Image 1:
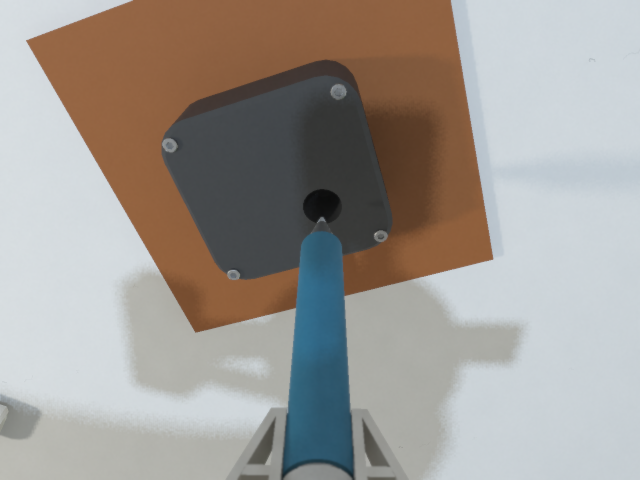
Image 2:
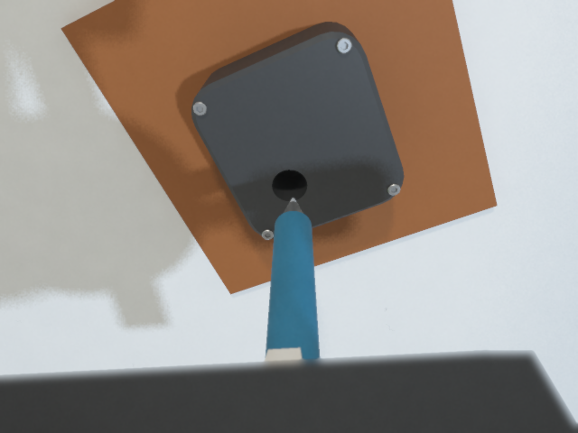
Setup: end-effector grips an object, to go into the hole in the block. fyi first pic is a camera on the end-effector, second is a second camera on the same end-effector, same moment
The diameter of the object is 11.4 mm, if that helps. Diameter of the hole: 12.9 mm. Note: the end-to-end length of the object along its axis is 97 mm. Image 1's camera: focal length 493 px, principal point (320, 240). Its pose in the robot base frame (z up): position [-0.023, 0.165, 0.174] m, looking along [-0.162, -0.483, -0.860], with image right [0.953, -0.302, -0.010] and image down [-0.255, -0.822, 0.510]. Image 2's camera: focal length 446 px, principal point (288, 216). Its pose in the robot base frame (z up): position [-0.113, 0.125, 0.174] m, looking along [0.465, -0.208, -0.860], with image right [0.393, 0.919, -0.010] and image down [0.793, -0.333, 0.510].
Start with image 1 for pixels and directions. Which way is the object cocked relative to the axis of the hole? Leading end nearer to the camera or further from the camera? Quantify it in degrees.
0°

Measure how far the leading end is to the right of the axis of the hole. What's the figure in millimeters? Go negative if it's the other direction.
-0.1

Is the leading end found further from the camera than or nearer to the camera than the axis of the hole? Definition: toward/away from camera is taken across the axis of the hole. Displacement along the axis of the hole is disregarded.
Nearer

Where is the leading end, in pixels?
(321, 218)

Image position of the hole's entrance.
(322, 206)

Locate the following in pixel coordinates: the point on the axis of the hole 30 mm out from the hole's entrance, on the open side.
(321, 256)

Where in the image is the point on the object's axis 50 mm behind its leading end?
(320, 325)

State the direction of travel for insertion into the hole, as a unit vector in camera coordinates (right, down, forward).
[0.01, -0.51, 0.86]

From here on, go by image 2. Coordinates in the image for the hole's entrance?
(289, 185)

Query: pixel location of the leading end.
(293, 199)

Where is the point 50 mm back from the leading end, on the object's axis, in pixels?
(292, 296)

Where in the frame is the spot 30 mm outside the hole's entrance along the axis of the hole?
(288, 230)

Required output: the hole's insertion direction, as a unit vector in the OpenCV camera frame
[0.01, -0.51, 0.86]

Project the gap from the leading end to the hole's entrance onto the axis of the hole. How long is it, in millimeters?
10.7 mm

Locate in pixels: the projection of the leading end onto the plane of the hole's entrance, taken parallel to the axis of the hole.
(293, 185)

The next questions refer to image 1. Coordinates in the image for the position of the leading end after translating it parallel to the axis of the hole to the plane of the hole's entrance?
(322, 203)

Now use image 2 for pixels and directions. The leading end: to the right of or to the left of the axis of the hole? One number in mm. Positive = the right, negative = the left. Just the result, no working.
1.3
